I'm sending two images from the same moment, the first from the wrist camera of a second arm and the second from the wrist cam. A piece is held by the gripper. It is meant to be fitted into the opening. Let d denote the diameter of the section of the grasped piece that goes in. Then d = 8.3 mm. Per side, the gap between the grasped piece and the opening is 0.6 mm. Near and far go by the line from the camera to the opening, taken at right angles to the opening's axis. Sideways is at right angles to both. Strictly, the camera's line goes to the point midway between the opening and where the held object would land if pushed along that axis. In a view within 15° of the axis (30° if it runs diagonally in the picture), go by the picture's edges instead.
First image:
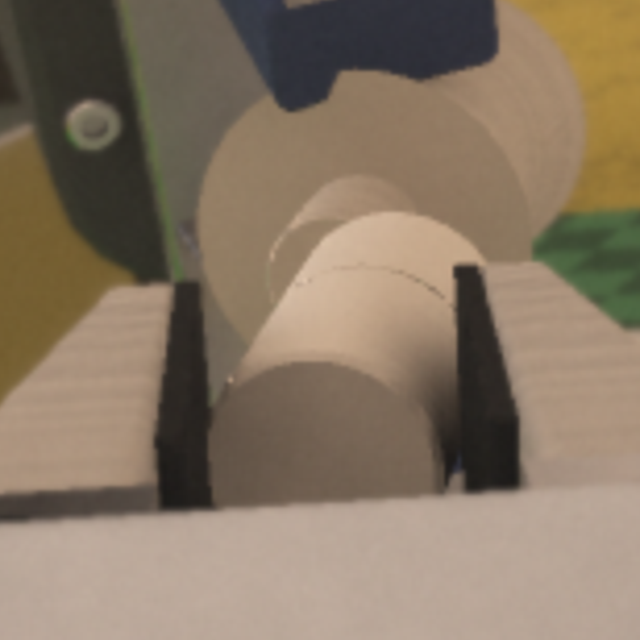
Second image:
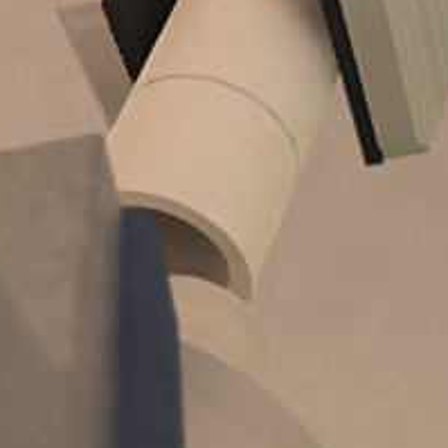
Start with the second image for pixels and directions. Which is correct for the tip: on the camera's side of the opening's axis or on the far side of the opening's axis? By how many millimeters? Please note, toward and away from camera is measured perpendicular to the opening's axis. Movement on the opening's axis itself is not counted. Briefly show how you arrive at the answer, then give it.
The second image: tip at (200, 321), opening at (156, 263)
The first image: tip at (332, 281), opening at (398, 313)
Let g be the gap along the axis, d the offset away from the second image's camera, and s the offset to the right in the second image
s ≈ 3.8 mm
In the second image it looks 2.0 mm out along the axis: 0.79 g + 0.61 d - 0.02 s = 2.0
In the first image it looks -4.4 mm across the axis (right is positive): 0.88 d - 0.48 s = -4.4
Solving: g = 4.9 mm, d = -2.9 mm
Answer: 2.9 mm to the camera's side
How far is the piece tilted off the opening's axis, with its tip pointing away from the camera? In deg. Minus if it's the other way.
-1
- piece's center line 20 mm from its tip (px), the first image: (396, 191)
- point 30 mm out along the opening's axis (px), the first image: (467, 175)
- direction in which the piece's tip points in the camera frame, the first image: [-0.19, 0.36, -0.91]
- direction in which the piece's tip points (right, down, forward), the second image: [0.36, -0.77, 0.52]
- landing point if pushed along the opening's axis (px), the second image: (225, 260)
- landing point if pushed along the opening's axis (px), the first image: (316, 306)
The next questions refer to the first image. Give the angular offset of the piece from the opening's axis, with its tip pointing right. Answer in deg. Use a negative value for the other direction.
-2
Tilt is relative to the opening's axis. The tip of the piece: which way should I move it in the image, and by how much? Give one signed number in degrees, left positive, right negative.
-2°
